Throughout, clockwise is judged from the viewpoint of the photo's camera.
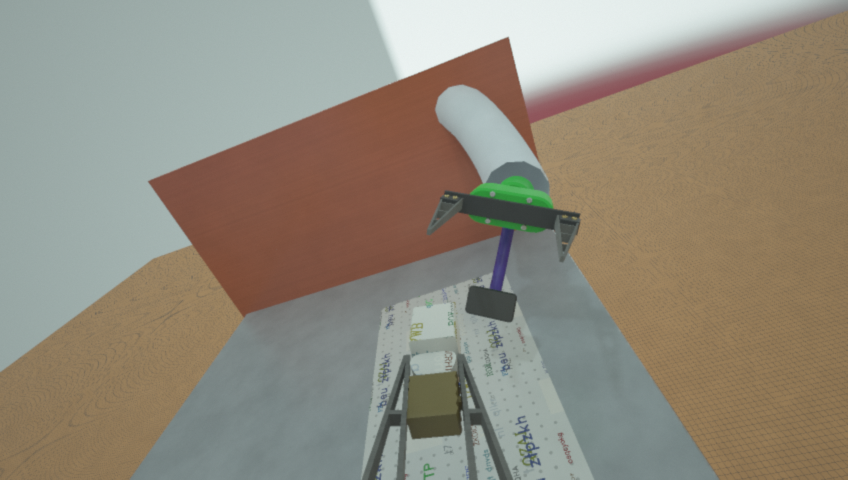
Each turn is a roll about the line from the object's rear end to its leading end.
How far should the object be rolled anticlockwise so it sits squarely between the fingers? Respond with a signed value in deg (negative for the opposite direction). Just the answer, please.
-9
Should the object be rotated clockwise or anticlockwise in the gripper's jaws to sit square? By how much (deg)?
Clockwise, 9°
